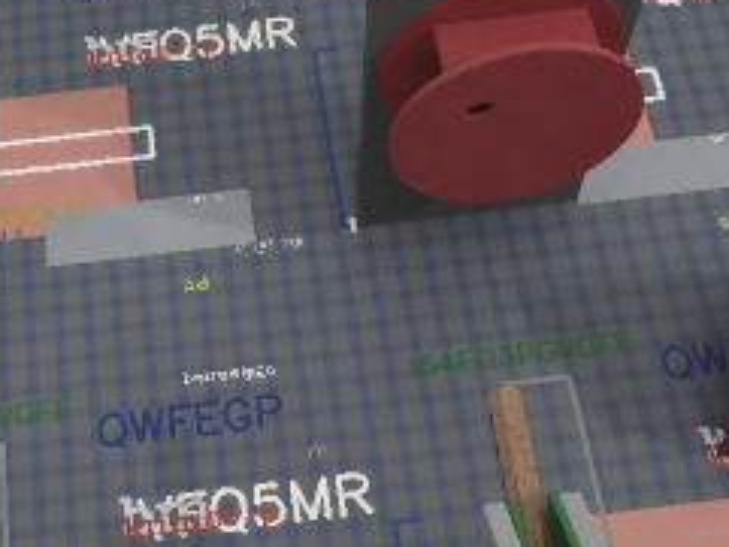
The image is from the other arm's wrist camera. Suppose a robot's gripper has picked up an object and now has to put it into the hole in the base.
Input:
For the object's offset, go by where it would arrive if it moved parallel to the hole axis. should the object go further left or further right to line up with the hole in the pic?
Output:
further right

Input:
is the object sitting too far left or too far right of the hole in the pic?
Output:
too far left

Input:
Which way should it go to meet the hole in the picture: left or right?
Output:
Right
